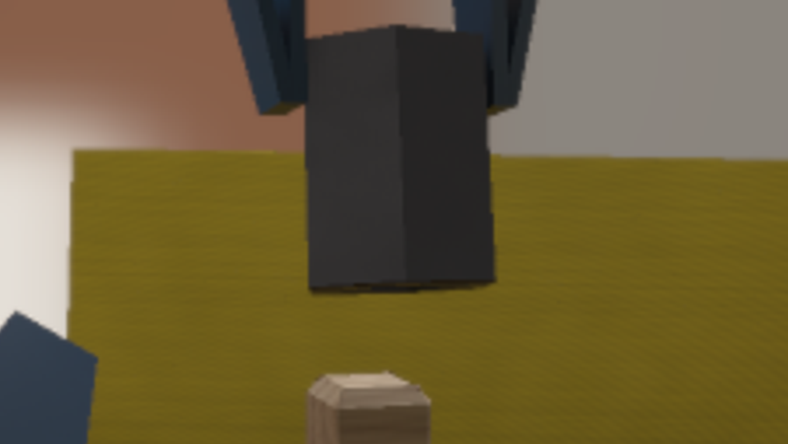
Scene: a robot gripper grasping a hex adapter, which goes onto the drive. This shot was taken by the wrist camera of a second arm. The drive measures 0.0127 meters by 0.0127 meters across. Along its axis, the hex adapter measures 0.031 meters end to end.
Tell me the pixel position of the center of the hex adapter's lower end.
(400, 289)
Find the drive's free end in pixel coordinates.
(368, 380)
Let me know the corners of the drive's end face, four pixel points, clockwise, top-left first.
(316, 375), (392, 371), (421, 385), (342, 390)
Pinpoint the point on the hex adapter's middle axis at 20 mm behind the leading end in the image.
(393, 131)
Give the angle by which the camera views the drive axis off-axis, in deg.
80
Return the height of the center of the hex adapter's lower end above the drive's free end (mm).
12
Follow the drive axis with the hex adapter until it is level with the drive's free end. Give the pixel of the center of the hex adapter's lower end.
(398, 385)
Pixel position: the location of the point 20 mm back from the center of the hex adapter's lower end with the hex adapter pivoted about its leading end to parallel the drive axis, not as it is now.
(402, 129)
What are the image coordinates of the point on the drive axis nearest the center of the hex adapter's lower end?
(369, 286)
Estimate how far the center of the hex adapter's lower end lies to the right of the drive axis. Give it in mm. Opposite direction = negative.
+4
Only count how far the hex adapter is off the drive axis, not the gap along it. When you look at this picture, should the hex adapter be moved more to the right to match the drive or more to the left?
left
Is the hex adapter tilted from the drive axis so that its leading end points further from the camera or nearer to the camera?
nearer
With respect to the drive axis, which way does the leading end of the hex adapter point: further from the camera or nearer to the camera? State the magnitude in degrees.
10° nearer
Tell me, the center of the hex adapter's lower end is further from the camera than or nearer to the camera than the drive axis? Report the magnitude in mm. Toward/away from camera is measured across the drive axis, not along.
Can't tell exactly from this view: somewhere between 7 mm nearer and 4 mm further. A closer look or another angle would help.
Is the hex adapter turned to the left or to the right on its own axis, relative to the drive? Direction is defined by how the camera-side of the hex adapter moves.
right
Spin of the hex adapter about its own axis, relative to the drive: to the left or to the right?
right
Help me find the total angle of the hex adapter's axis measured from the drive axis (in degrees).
10
